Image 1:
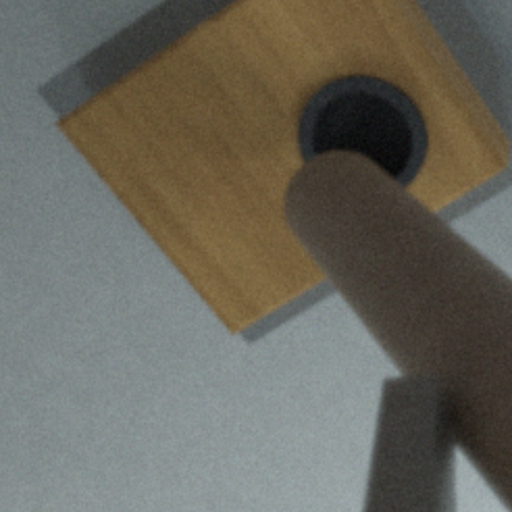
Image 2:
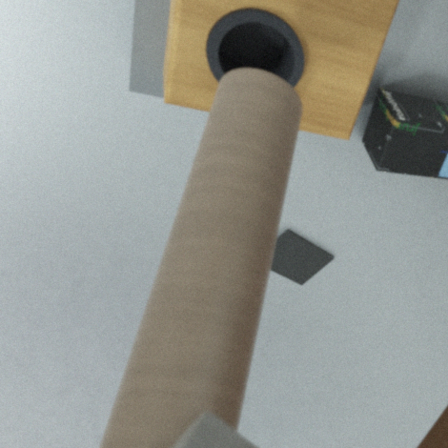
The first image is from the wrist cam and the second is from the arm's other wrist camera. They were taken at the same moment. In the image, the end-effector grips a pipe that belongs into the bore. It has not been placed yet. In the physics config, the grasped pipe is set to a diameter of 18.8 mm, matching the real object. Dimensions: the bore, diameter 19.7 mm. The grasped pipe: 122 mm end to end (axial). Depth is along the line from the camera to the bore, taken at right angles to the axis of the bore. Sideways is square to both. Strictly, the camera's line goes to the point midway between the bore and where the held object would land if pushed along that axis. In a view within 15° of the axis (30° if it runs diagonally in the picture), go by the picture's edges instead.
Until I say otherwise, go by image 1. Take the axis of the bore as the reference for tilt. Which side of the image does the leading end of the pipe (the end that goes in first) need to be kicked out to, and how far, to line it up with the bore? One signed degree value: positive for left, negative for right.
-21°
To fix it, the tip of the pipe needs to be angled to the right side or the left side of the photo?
It needs to be angled to the right side.
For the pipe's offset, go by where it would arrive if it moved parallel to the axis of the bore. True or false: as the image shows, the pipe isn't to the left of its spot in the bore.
True
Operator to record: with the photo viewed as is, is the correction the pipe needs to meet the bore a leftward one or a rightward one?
Leftward
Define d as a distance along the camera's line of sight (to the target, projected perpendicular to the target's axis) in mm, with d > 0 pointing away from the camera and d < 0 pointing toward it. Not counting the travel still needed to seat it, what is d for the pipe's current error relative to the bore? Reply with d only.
3
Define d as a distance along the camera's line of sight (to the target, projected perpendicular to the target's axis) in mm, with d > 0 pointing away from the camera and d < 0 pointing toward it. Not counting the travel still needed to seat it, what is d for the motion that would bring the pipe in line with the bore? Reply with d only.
-3
